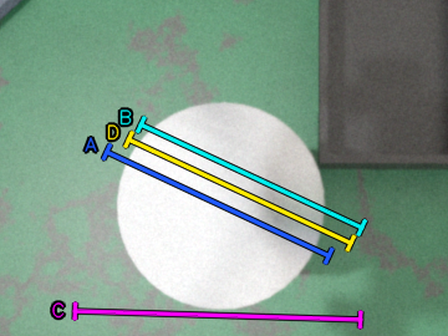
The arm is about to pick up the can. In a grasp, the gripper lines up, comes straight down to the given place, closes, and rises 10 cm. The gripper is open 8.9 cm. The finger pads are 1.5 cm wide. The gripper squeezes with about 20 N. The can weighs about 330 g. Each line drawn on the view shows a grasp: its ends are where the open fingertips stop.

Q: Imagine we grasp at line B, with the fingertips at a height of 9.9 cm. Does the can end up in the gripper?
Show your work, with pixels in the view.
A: Open fingertips: [141, 124] and [361, 227]
Way in: clear.
The fingers overlap it by 2.3 cm from their tips.
Width at the pads: 6.3 cm
Once gripped, the pads press on it about 10° from head-on.
Weight: about 330 g
Center of mass: [243, 209], 1.3 cm horizontally from the middle of where it's gripped
The pads can hold that.
Answer: Yes
